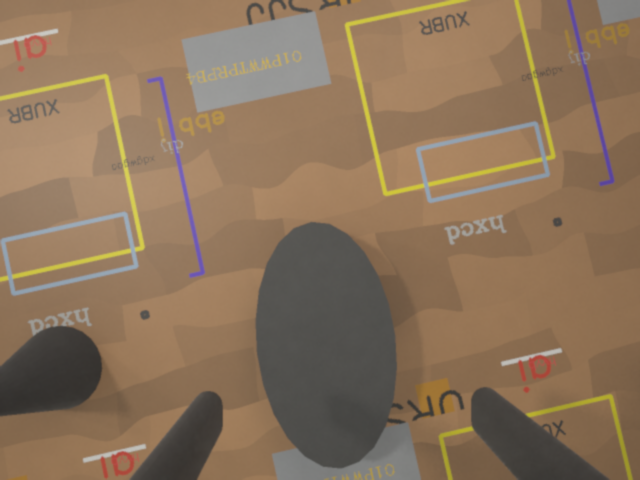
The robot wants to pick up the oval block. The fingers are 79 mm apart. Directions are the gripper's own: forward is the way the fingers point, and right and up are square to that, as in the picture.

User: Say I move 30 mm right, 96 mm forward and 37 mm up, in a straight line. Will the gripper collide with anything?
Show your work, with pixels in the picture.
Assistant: Path of the gripper's tip: [347, 412] to [387, 277]
Height above the table: 93 mm to -3 mm
After 73 mm, a finger hits the oval block at [294, 300].
Answer: Yes.
